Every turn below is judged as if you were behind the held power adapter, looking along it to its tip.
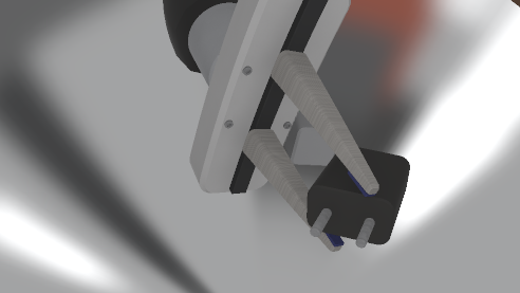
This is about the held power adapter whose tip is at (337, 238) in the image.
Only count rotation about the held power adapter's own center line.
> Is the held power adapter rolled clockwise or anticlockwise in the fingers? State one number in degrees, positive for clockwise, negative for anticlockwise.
+21
